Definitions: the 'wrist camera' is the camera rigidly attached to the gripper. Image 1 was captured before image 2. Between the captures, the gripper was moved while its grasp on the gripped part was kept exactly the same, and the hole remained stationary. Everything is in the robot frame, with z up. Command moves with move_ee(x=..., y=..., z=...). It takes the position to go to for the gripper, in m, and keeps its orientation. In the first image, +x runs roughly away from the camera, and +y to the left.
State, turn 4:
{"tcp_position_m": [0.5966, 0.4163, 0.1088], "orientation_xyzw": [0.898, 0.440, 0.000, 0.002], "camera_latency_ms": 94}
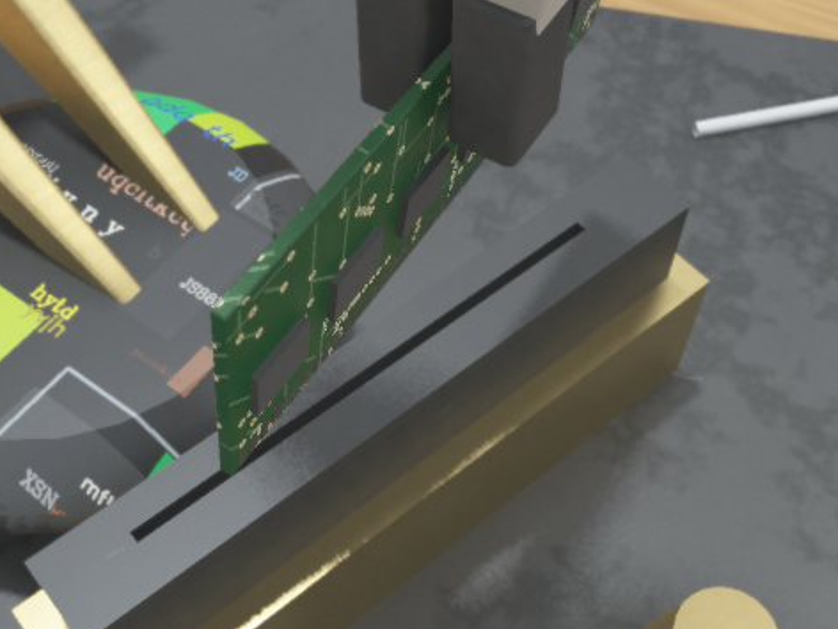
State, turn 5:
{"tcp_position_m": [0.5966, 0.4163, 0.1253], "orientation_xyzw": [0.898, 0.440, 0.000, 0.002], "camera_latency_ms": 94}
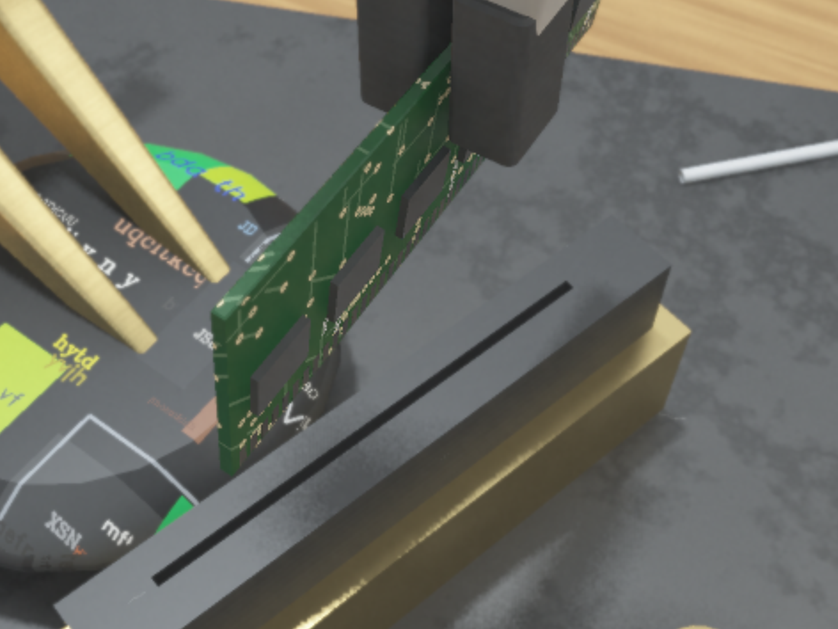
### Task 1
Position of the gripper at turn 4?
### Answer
[0.5966, 0.4163, 0.1088]

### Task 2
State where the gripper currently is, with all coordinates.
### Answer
[0.5966, 0.4163, 0.1253]
